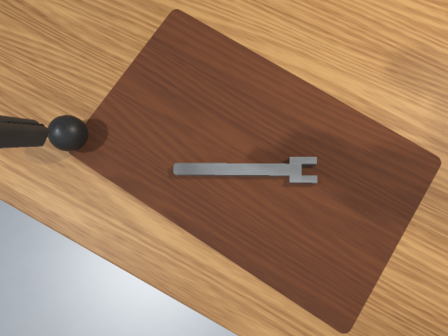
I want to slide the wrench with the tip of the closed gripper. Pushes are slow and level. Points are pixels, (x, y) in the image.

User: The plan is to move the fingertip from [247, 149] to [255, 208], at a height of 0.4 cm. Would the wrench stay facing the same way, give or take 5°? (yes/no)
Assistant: no
